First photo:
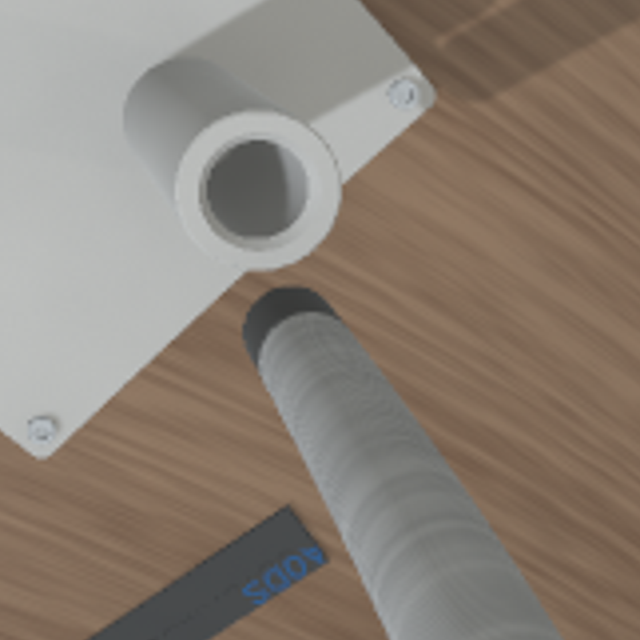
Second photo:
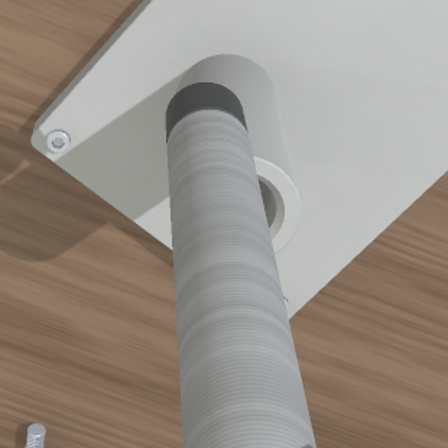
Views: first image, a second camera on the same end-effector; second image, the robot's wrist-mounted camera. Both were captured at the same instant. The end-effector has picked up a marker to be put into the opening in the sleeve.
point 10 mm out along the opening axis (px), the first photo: [278, 211]
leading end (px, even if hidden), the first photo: [288, 328]
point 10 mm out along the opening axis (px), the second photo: [241, 240]
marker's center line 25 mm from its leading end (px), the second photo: [213, 182]
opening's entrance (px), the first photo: [260, 192]
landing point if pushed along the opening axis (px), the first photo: [288, 327]
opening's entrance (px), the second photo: [238, 212]
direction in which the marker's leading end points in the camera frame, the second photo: [-0.03, -0.39, 0.92]

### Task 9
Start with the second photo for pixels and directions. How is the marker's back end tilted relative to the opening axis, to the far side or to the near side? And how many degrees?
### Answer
1° to the far side

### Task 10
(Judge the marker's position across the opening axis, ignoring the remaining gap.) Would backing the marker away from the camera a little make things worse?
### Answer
No
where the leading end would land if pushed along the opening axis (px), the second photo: [204, 115]
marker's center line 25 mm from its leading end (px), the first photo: [332, 397]
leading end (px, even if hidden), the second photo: [204, 115]

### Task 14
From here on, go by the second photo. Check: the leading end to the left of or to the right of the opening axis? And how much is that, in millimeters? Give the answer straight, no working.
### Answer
4.6 mm left

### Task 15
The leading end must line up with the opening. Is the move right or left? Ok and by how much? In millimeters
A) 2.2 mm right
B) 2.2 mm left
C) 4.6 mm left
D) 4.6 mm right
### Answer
D
